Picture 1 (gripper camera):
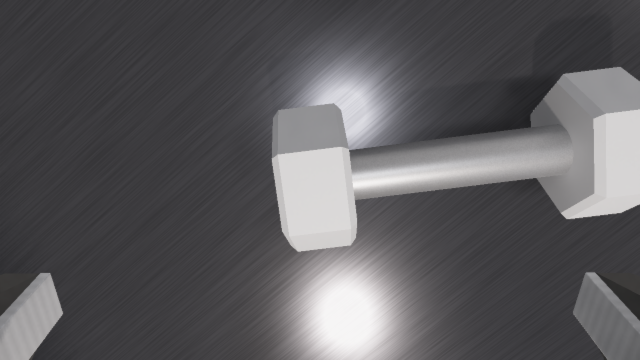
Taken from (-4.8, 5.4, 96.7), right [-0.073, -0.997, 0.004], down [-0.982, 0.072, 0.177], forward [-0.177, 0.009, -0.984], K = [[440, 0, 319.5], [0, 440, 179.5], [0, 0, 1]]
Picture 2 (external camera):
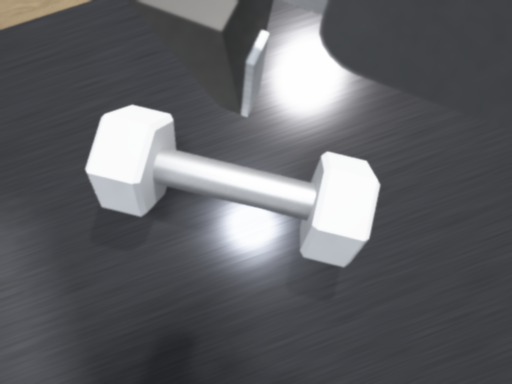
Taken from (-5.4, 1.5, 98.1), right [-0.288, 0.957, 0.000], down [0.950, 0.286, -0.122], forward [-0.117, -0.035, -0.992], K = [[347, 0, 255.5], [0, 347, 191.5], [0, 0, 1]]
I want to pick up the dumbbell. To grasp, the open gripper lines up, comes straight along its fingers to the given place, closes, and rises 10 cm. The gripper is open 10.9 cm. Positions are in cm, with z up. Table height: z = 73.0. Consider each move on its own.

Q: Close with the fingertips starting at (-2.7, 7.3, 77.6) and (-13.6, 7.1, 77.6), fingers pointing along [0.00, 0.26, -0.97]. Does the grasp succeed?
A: No

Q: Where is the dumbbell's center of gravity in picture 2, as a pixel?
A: (235, 183)

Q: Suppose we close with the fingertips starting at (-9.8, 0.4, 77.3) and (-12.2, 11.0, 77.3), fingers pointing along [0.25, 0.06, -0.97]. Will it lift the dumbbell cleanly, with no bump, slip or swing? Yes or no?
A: No
